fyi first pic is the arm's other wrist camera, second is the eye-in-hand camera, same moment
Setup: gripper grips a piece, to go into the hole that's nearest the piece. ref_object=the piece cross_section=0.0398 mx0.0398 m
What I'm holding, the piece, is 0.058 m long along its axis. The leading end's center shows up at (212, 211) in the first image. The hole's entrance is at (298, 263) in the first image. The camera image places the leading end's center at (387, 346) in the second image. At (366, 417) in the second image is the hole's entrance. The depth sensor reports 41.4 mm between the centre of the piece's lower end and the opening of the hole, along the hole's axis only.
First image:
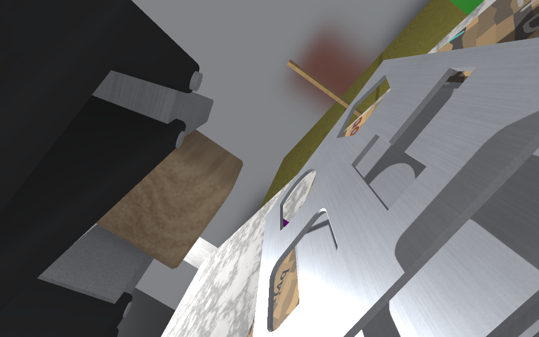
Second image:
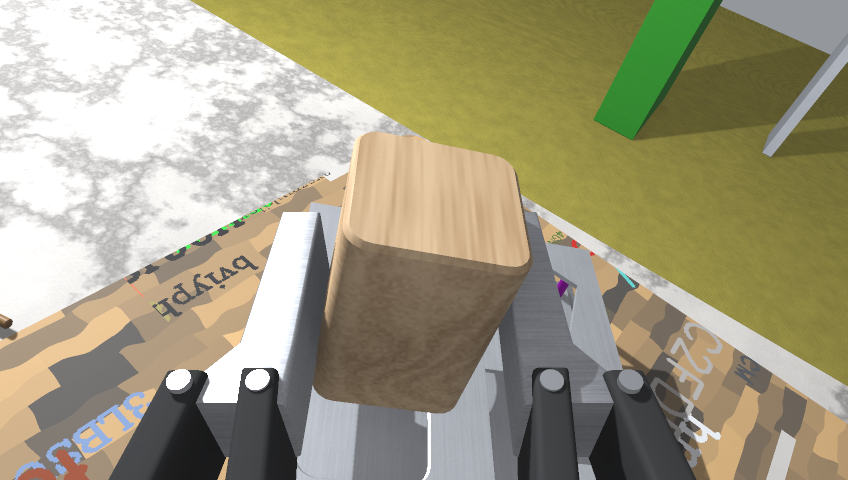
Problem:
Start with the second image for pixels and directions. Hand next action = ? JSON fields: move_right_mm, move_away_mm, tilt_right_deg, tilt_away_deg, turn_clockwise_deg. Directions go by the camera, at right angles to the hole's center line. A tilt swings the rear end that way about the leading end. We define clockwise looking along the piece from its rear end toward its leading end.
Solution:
{"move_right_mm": 0.7, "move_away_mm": 0.1, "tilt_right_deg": 0, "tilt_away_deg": 0, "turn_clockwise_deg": 0}

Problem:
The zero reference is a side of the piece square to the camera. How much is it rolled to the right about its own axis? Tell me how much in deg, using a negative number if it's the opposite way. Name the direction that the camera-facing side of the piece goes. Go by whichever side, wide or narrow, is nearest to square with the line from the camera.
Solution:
13
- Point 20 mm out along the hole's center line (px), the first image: (258, 238)
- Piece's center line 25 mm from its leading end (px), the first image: (158, 176)
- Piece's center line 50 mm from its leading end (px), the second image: (431, 220)
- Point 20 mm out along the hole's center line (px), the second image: (377, 386)
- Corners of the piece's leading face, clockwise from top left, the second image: (329, 286), (448, 305), (453, 414), (313, 396)
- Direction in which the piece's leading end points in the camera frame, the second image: [-0.24, 0.70, 0.68]
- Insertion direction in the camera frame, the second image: [-0.23, 0.69, 0.68]
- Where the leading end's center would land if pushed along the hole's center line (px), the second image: (364, 416)
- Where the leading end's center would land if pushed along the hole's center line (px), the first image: (297, 264)

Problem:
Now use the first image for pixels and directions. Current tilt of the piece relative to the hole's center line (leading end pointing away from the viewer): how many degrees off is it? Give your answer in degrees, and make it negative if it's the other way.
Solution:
0
